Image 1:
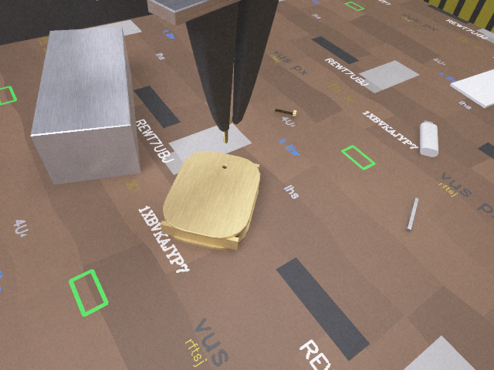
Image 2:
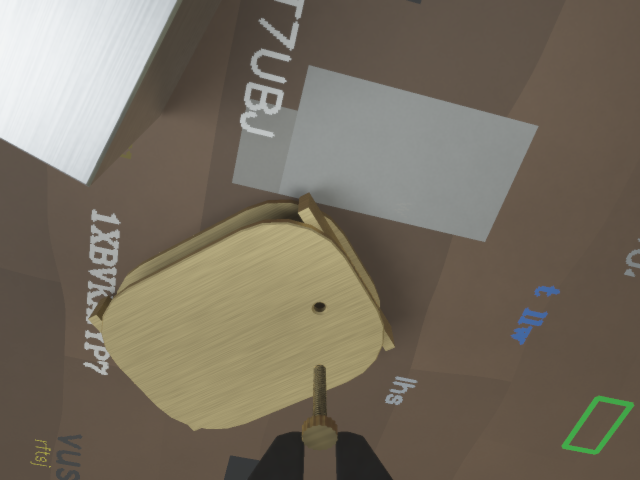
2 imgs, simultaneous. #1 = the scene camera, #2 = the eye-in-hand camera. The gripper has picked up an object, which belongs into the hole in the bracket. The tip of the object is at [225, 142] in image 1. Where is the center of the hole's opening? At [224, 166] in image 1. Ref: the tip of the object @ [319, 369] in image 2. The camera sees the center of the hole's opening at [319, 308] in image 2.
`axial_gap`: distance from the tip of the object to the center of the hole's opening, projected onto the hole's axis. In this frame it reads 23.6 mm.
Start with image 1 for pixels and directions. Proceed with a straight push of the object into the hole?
Yes. It's lined up and straight, so guide it straight in.
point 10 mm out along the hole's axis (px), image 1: [225, 156]
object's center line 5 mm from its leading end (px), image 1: [225, 136]
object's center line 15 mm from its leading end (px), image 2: [319, 419]
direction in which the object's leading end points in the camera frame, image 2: [0.00, -0.47, 0.88]
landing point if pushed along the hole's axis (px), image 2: [319, 308]
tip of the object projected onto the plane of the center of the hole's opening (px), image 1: [224, 166]
